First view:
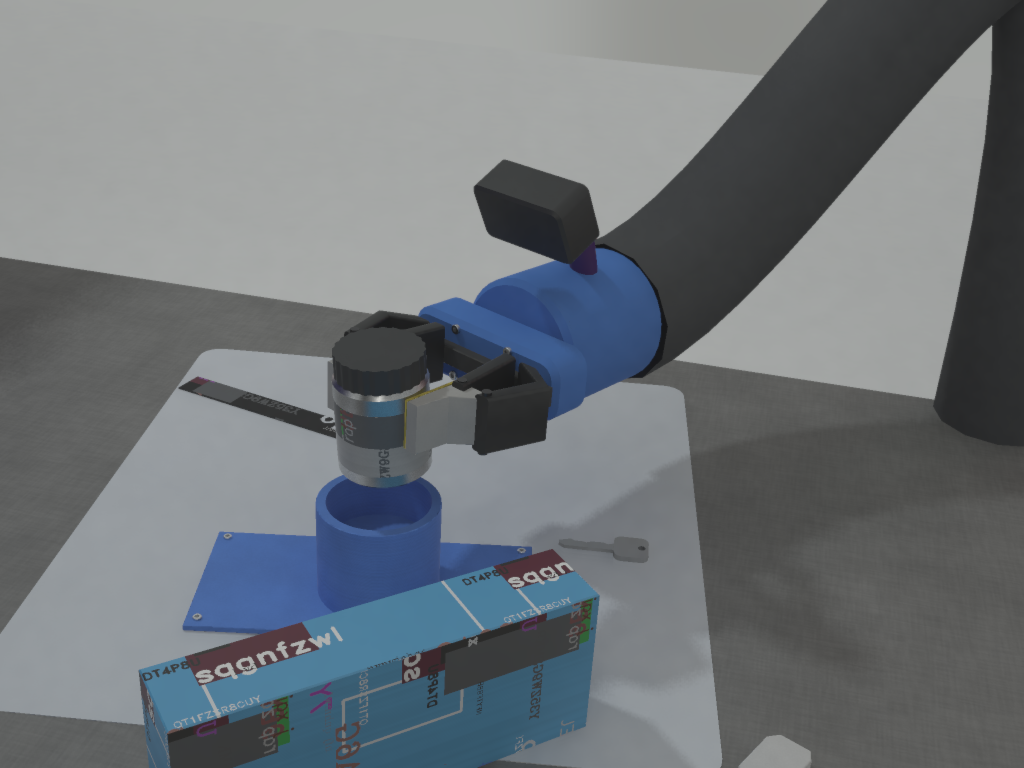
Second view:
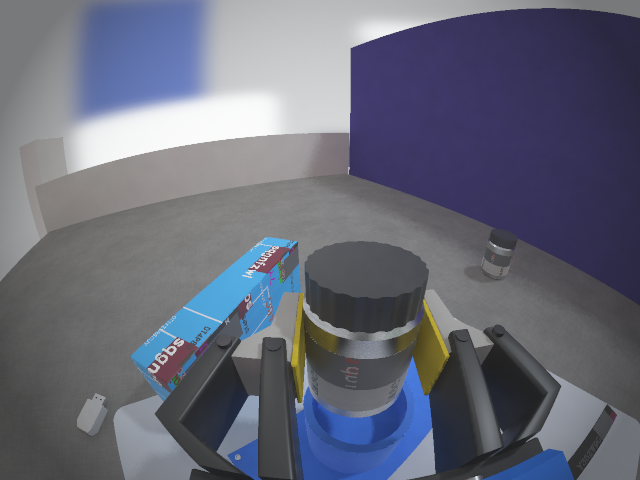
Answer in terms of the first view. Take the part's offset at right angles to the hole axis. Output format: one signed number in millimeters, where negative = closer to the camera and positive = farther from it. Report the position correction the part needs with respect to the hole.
3
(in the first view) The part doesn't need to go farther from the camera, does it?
Yes, it does.
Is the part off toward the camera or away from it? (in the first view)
toward
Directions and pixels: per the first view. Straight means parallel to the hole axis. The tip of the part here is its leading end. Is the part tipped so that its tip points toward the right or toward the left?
Its tip points toward the right.
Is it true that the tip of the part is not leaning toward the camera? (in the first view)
Yes
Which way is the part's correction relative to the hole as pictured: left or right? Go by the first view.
Left
